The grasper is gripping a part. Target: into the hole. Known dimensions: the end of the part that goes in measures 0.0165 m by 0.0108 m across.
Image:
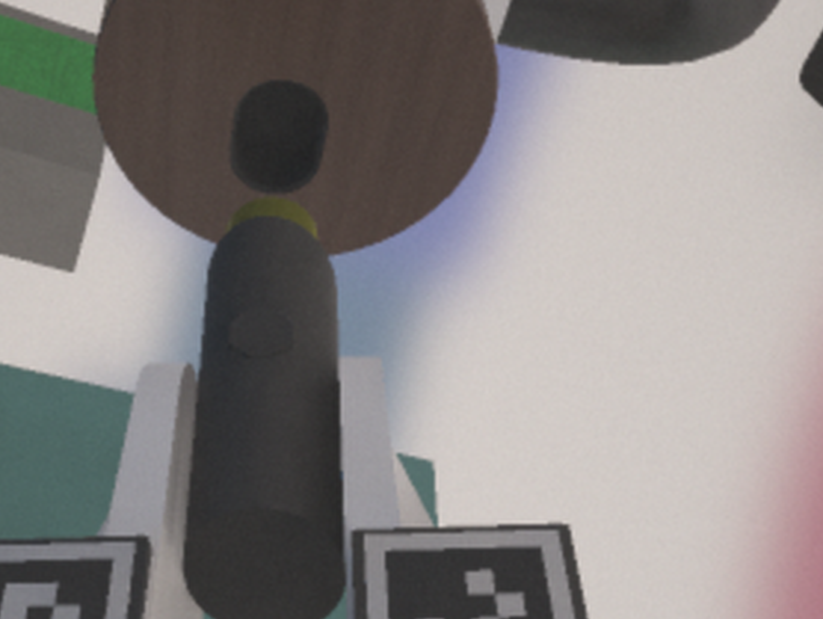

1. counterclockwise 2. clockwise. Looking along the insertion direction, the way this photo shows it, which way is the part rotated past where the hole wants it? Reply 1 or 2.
1

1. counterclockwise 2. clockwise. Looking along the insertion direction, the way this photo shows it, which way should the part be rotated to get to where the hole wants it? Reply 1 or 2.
2

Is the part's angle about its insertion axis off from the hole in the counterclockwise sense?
Yes.

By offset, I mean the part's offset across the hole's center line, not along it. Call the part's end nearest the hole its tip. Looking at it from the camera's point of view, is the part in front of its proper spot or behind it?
front

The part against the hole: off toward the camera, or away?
toward the camera
